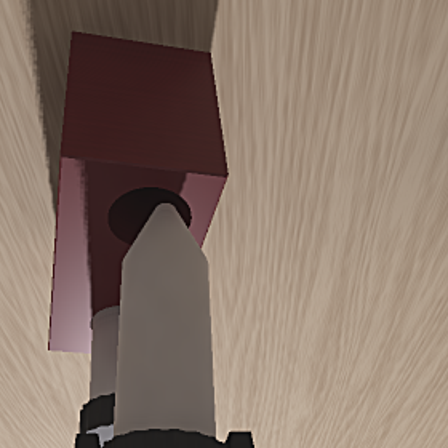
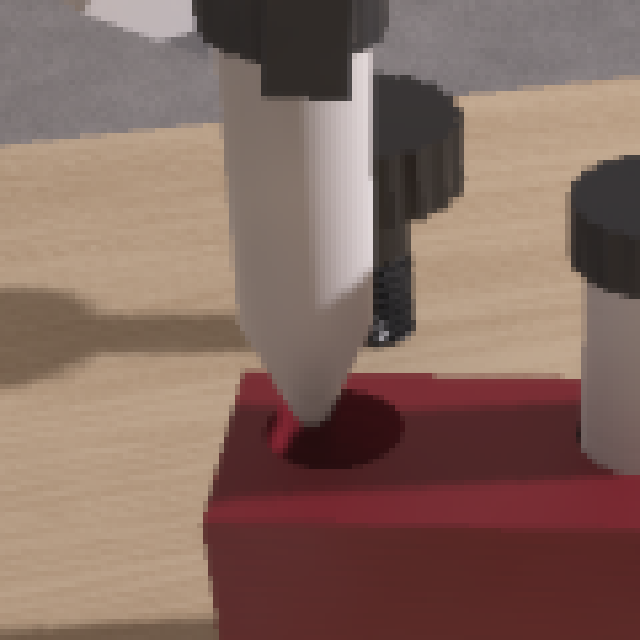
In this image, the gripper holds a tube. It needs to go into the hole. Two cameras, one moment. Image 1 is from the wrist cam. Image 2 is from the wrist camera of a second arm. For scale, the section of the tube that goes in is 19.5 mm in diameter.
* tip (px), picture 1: (165, 210)
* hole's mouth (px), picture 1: (149, 219)
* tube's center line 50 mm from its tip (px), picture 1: (164, 397)
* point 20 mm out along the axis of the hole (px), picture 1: (151, 282)
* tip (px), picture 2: (311, 414)
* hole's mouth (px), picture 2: (334, 428)
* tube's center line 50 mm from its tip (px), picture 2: (295, 105)
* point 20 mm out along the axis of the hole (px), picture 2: (324, 312)
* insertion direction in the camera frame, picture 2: [-0.02, 0.75, 0.66]
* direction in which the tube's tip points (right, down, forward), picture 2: [-0.07, 0.73, 0.68]
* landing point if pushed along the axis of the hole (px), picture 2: (311, 415)
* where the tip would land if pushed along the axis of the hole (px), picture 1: (165, 209)
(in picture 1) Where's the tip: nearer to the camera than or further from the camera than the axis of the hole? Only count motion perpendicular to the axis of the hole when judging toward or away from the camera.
nearer
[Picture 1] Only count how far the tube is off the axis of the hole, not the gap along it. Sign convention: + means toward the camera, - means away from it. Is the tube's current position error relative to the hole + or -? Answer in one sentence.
The error is +.
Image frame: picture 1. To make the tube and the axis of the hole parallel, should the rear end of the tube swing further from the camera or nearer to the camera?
nearer
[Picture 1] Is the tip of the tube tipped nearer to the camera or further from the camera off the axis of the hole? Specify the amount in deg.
nearer, 2 deg
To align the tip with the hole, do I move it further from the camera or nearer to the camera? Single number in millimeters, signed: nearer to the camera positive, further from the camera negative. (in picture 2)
+4
